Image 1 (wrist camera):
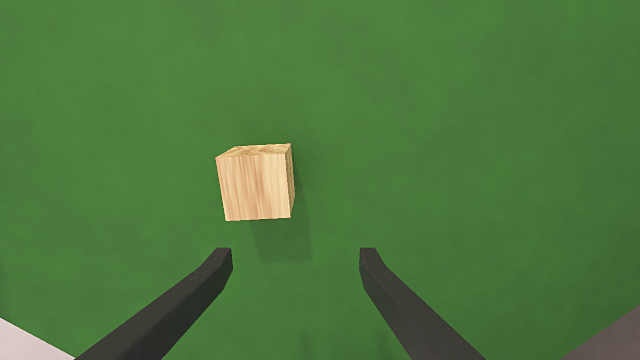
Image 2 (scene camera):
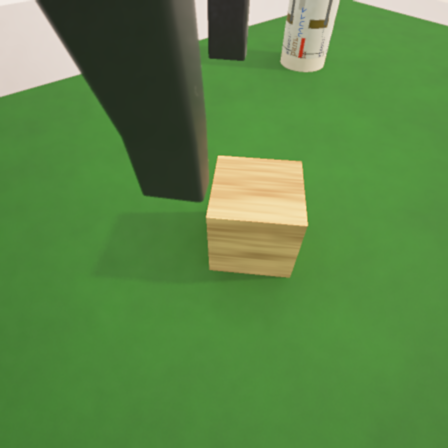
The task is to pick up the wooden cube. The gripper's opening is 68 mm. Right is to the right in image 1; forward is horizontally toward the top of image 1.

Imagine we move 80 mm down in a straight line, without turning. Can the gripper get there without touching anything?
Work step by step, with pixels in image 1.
Path of the gripper's tip: [296, 259] to [302, 203]
Height above the table: 115 mm to 35 mm
After 65 mm, a finger hits the wooden cube at [246, 203].
Answer: No.
